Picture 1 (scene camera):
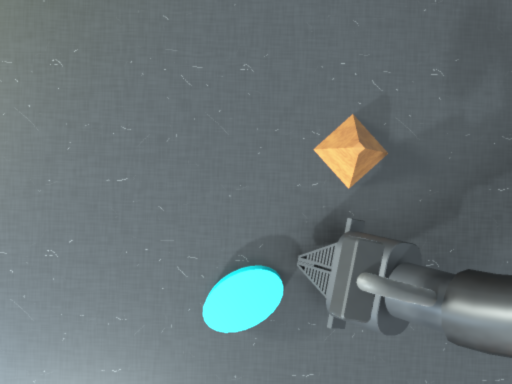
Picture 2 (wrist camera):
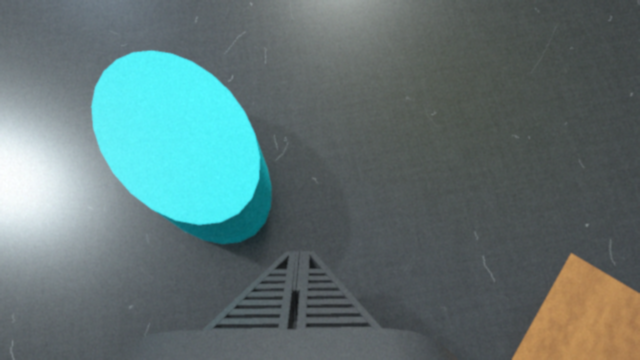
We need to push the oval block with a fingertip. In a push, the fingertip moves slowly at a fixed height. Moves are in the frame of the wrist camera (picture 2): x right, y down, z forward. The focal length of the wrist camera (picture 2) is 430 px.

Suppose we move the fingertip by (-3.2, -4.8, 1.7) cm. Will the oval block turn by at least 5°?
Yes
